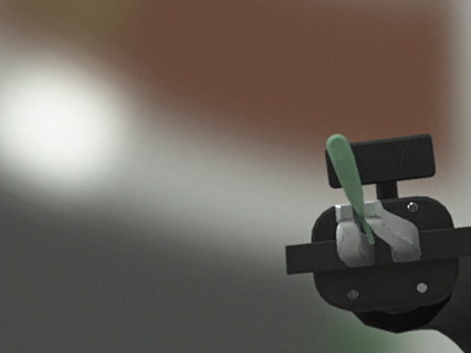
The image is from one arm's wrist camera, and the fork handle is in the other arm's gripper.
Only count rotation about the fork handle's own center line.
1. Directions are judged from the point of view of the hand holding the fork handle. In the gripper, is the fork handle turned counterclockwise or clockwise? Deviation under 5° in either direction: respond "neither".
clockwise
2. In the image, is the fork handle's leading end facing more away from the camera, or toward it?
toward
